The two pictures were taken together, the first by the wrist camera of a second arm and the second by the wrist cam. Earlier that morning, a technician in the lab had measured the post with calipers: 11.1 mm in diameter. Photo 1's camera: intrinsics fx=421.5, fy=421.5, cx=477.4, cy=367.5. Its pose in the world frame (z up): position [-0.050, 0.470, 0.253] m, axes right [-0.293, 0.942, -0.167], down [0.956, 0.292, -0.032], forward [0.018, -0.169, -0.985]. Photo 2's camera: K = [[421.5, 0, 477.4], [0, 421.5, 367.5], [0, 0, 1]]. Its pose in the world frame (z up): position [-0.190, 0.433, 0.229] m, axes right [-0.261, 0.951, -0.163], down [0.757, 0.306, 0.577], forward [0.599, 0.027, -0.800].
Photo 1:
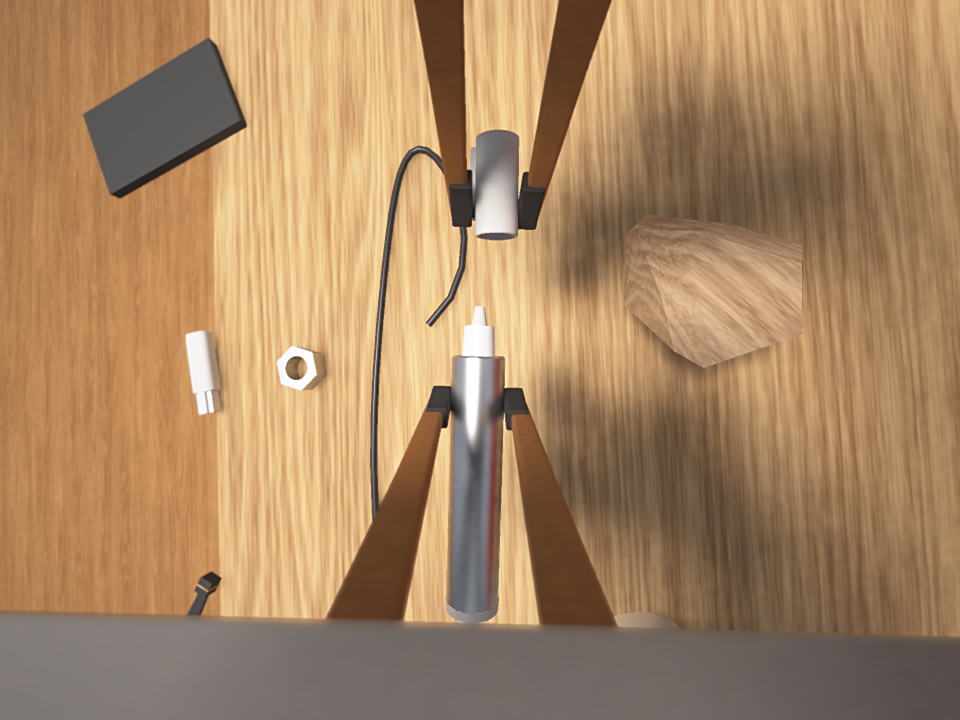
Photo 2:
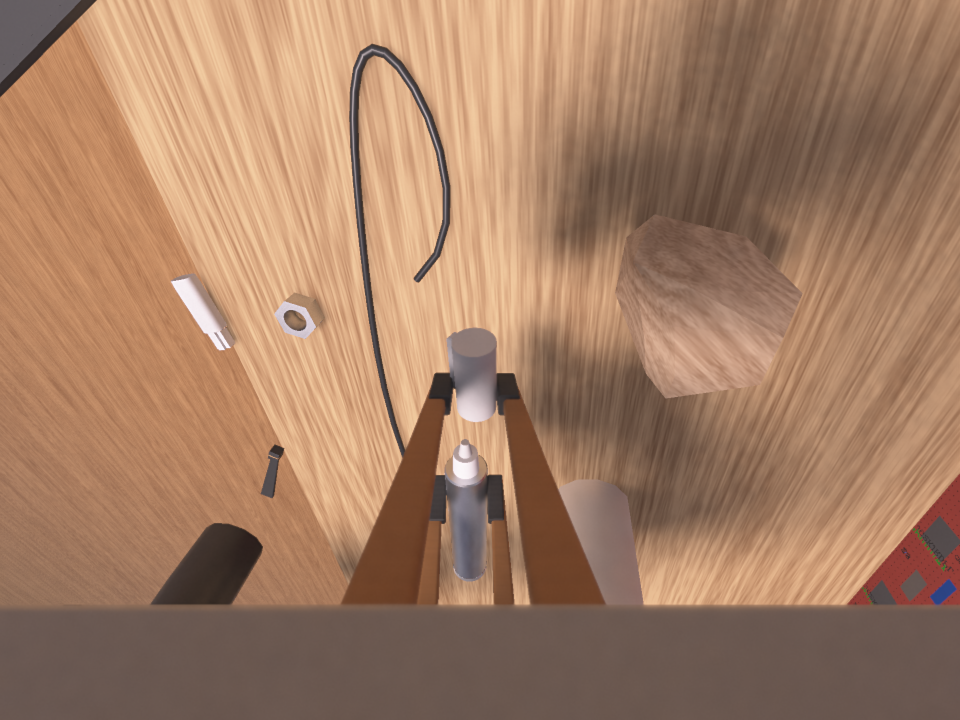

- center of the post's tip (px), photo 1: (480, 306)
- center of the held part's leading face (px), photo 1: (496, 236)
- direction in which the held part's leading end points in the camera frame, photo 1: [-0.01, 0.99, 0.11]
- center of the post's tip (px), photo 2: (465, 442)
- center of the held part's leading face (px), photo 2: (476, 407)
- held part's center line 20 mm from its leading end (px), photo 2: (475, 365)
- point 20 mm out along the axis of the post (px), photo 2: (463, 406)
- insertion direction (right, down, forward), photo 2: [0.01, 0.76, 0.65]
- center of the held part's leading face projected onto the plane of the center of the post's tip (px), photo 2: (477, 448)
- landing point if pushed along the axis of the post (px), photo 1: (494, 306)
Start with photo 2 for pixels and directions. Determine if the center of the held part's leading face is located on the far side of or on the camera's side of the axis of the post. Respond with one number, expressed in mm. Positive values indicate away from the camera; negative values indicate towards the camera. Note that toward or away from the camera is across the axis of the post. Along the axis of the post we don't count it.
-3
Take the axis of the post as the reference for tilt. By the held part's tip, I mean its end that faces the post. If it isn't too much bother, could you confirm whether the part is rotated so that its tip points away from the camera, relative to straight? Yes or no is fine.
Yes
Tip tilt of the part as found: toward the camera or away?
As found, the tip is tilted 3° away from the camera.
